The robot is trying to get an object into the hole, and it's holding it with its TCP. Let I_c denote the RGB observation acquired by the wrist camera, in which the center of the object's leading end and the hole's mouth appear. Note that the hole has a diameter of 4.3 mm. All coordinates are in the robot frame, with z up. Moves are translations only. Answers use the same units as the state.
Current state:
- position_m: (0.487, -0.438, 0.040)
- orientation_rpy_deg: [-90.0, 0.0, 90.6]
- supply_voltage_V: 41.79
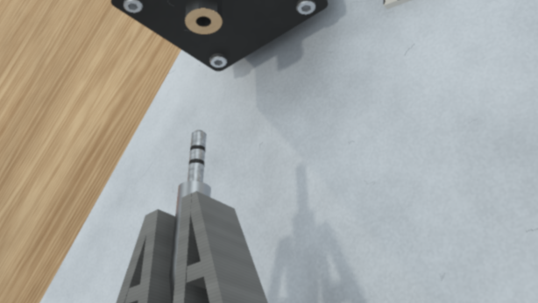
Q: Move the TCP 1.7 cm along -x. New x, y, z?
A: (0.470, -0.438, 0.040)
